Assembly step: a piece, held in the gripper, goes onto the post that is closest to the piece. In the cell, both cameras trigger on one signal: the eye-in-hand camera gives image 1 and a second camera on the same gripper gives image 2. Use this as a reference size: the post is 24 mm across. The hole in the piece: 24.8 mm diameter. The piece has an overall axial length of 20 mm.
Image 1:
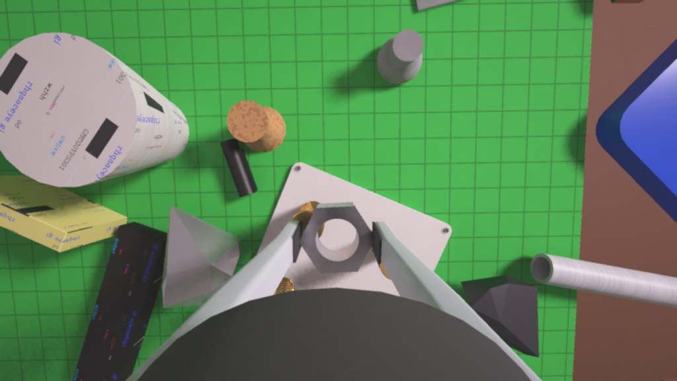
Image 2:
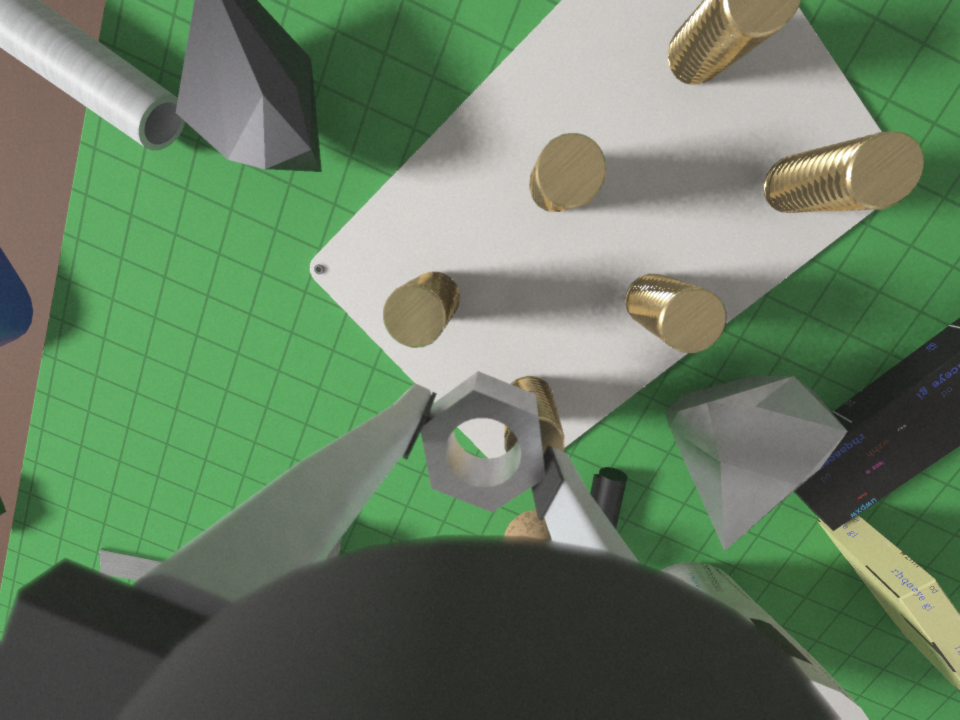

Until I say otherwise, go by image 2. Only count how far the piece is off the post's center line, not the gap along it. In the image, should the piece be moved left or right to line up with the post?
Right
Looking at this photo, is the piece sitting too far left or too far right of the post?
It's sitting too far left.
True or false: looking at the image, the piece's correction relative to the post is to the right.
True
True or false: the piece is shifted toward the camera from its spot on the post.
True
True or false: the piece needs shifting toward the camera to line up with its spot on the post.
False
